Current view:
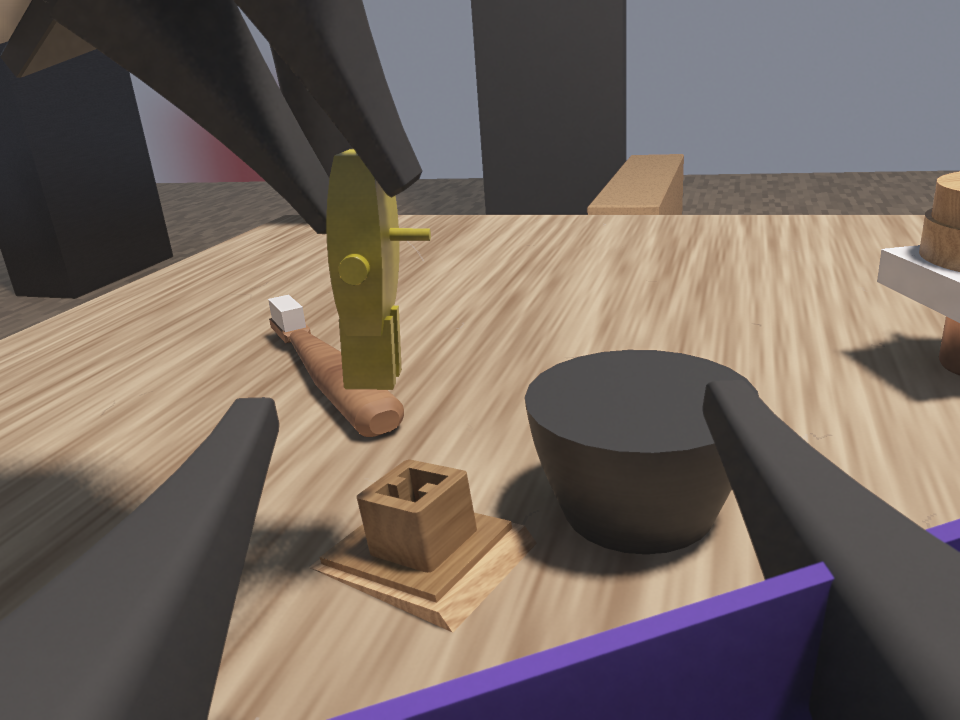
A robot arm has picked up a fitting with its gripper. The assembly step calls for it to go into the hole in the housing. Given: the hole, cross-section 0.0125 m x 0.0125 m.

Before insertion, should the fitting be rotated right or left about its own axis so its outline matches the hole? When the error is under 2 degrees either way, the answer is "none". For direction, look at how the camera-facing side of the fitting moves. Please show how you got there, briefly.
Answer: Across its tip, its midline runs from (350, 380) to (396, 381)
Matched to the hole, that would run from (356, 376) to (391, 385)
So it's rolled about 31° right
Answer: Left

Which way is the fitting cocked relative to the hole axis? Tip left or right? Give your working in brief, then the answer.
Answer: Tip at (373, 380)
30 mm back along its center line: (365, 247)
If it were straight, that would be at (344, 249)
The difference has a component of 20.8 px right
At about 4.81 px/mm, that's 20.8 / 4.81 = 4.3 mm
Its tail end leans asin(4.3 / 30) = 8° that way, so its tip points left
Answer: Left

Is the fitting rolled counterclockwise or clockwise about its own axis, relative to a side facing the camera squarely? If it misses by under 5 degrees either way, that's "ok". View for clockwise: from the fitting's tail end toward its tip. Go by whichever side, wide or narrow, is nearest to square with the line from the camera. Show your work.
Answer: Across its tip, its midline runs from (350, 380) to (396, 381)
Square to the camera, that would run from (349, 382) to (397, 379)
So it's rolled about 12° clockwise
Answer: Clockwise

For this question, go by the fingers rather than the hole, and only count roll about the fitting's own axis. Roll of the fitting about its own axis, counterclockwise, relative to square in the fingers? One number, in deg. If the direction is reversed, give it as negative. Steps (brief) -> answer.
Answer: Across its tip, its midline runs from (350, 380) to (396, 381)
Square in the fingers, that would run from (357, 375) to (390, 386)
So it's rolled about 36° counterclockwise
Answer: 36

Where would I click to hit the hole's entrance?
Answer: (411, 484)

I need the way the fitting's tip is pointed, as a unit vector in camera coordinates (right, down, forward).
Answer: [0.01, 0.94, 0.34]

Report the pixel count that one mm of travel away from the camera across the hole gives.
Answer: 2.0

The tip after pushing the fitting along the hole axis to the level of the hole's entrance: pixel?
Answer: (396, 486)
